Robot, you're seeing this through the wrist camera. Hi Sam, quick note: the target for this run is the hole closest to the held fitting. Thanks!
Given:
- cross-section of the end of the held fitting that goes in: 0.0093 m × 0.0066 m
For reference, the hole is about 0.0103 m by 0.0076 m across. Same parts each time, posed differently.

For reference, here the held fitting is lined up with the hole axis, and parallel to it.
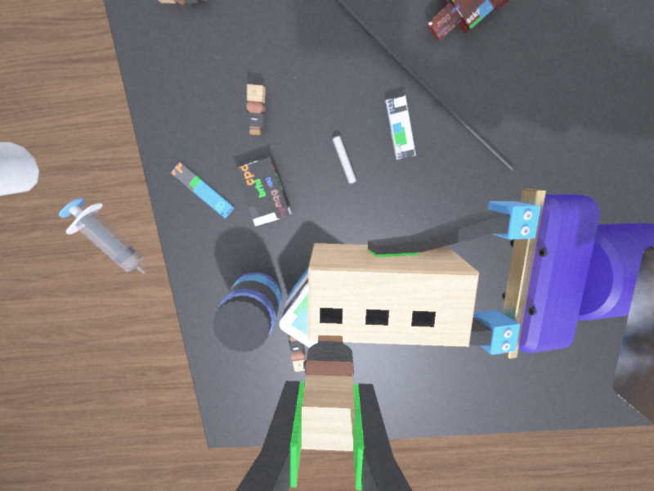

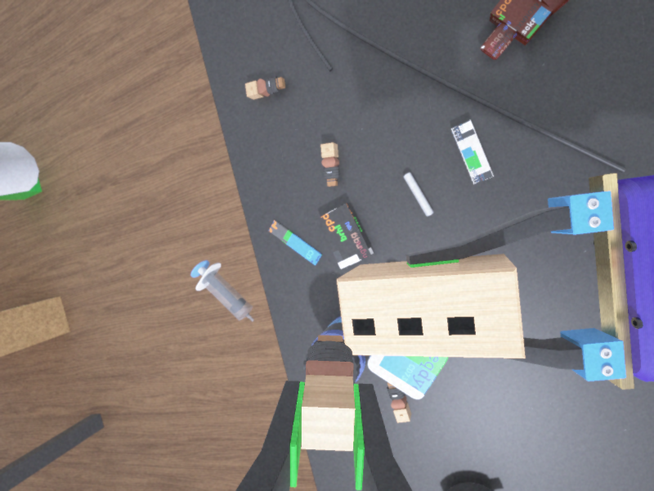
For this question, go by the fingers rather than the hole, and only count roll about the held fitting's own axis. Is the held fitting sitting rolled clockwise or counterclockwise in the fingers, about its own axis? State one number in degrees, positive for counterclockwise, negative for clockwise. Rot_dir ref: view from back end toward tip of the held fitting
0

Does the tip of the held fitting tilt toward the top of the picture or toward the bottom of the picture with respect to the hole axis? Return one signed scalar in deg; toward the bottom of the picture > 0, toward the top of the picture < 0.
-8

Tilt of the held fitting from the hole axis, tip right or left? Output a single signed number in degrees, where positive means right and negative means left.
-19

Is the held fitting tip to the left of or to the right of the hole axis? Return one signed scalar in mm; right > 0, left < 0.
-6.1

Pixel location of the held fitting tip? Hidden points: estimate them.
(330, 342)

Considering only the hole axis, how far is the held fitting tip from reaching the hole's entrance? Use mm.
26.6 mm

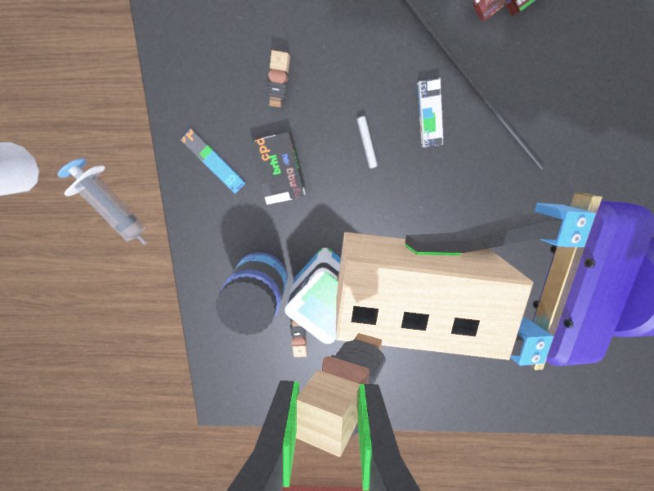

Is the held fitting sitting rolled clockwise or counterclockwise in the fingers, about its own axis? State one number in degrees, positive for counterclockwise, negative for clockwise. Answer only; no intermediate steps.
0

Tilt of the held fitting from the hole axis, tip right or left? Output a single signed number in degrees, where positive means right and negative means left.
23

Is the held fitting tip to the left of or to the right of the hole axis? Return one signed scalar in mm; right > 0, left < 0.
0.3

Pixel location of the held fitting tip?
(369, 343)

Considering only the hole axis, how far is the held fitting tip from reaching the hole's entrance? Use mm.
12.9 mm

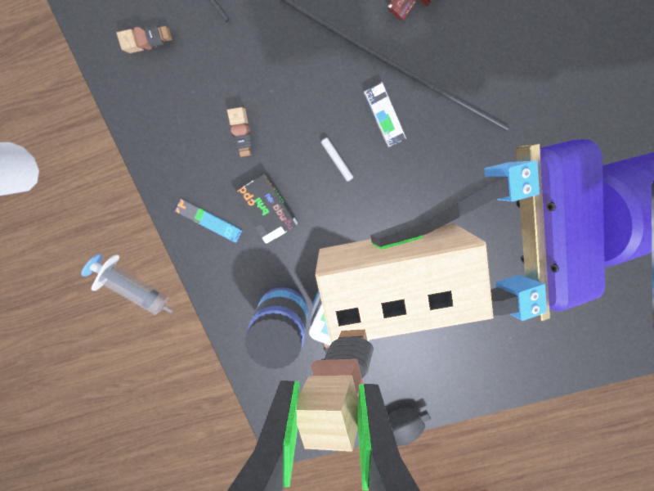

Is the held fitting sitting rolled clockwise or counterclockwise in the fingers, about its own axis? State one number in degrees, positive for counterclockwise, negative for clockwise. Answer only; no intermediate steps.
16

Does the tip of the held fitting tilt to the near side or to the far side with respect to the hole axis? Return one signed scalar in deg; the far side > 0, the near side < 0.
-4

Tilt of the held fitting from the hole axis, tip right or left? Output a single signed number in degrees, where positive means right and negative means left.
15

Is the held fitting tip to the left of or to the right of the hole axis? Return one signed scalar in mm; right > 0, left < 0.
2.0

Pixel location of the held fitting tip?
(355, 337)

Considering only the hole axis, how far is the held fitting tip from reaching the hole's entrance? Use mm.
23.8 mm

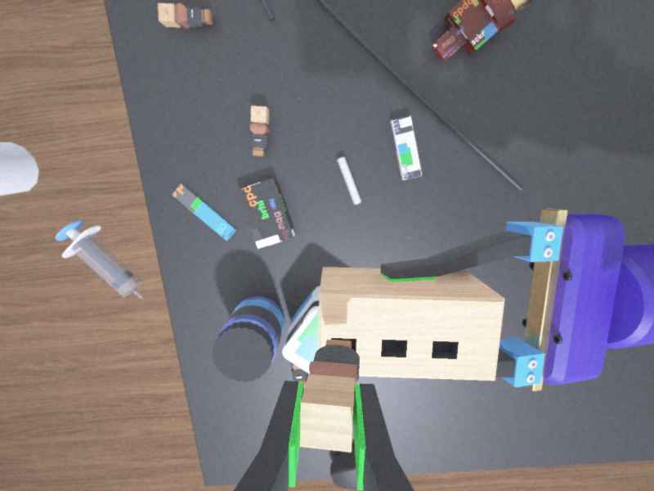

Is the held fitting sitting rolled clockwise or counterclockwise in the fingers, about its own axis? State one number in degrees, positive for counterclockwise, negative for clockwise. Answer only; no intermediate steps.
0

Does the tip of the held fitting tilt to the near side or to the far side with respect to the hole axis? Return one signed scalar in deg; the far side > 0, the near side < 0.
0

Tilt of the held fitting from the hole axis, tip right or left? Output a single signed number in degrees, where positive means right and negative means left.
5

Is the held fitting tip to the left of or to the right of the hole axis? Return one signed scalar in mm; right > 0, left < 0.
-1.9

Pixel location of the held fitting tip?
(338, 347)

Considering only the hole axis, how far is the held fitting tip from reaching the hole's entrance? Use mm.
7.9 mm

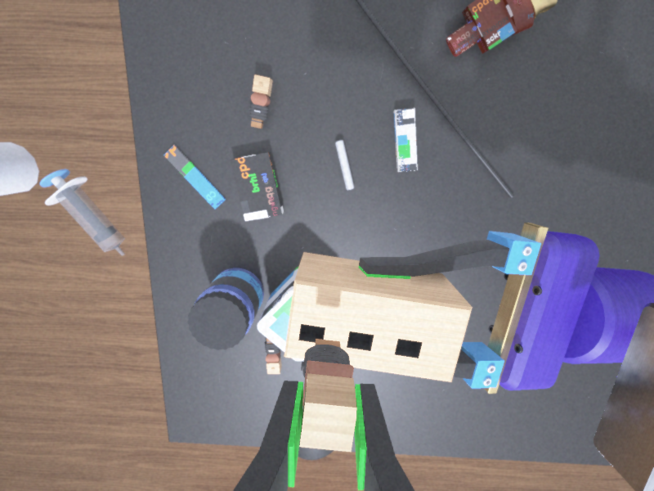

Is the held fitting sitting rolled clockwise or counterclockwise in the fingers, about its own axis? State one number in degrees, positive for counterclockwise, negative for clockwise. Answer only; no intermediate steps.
-6

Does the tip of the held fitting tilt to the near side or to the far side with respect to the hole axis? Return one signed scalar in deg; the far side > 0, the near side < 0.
4

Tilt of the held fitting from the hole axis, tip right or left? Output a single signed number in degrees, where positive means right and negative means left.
-2

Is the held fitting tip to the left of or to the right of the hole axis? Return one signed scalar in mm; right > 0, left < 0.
6.4

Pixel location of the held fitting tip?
(326, 347)

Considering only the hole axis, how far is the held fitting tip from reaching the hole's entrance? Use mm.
12.2 mm

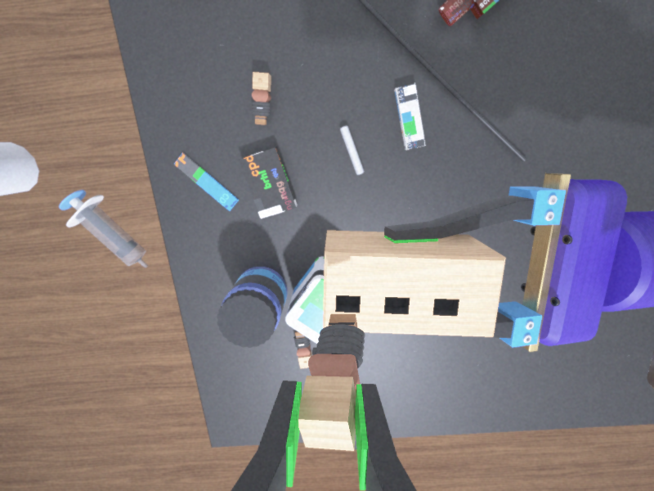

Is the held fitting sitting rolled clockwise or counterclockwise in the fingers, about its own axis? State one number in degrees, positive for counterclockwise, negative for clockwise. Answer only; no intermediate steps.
10

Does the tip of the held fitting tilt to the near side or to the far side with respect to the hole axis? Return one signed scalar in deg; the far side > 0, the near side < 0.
-17

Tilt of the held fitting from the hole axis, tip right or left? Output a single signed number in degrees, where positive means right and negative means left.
9

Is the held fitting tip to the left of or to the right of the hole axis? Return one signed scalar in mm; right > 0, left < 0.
-1.8

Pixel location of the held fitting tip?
(344, 320)

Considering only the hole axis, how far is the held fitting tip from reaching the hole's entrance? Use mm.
17.4 mm

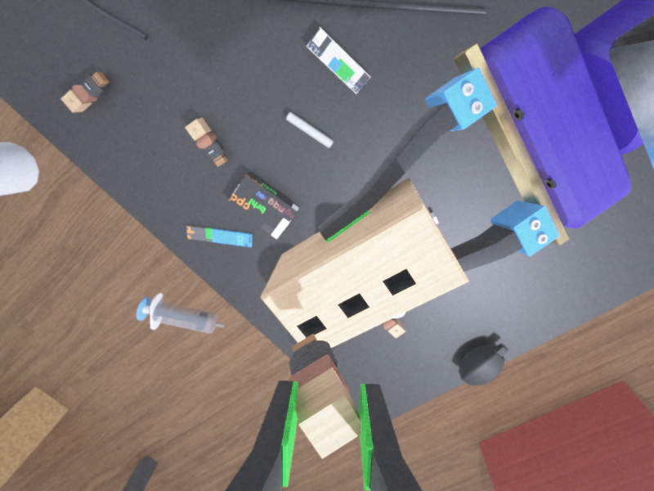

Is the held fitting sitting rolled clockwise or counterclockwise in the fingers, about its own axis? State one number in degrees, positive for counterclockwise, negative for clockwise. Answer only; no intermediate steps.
29

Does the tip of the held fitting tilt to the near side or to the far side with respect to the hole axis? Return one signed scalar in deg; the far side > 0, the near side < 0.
14

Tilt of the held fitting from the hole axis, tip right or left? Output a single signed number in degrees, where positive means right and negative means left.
-15

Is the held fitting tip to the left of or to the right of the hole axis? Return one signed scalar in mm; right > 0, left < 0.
-0.3

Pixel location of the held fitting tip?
(306, 346)

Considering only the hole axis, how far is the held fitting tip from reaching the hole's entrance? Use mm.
12.1 mm
